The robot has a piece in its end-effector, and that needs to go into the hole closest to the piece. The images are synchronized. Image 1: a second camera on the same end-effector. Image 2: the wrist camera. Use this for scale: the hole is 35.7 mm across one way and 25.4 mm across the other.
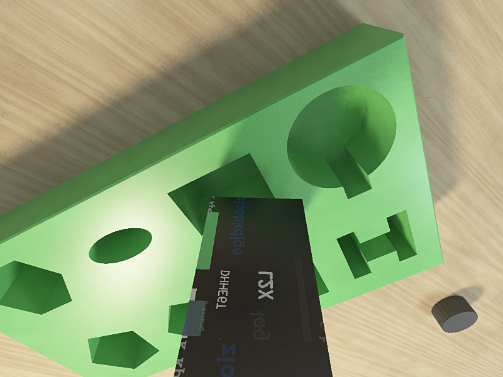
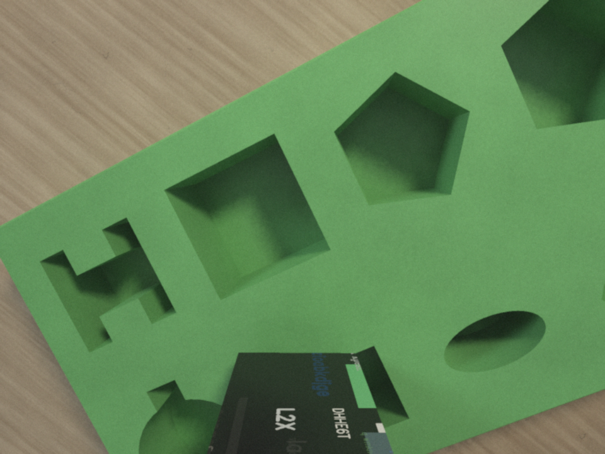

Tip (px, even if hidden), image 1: (255, 220)
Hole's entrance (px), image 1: (223, 197)
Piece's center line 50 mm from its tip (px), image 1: (253, 348)
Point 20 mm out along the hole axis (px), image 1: (225, 230)
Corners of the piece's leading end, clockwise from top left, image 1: (213, 196), (300, 199), (294, 240), (216, 238)
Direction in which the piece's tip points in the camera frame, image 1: [0.02, -0.60, 0.80]
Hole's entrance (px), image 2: (338, 403)
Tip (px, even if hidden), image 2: (296, 391)
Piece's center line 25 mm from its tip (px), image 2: (297, 437)
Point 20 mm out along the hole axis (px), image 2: (335, 443)
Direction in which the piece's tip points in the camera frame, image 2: [-0.02, -0.09, 1.00]
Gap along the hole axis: 6.8 mm
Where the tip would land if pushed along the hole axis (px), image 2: (299, 380)
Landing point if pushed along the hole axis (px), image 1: (253, 209)
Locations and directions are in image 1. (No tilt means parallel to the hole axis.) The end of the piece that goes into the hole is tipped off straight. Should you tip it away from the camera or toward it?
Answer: away
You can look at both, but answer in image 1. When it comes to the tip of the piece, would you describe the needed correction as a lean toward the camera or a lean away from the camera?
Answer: Away
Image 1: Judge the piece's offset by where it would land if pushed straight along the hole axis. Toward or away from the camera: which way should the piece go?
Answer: Toward the camera
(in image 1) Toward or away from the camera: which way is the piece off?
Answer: Away from the camera
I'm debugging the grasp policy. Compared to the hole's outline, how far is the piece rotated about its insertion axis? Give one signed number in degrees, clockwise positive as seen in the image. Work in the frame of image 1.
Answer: 27°
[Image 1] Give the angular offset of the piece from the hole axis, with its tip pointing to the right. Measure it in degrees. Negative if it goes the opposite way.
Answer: 8
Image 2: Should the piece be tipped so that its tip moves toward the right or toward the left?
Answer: Its tip should move toward the right.
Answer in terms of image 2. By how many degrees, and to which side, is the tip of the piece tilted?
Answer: 7° to the left
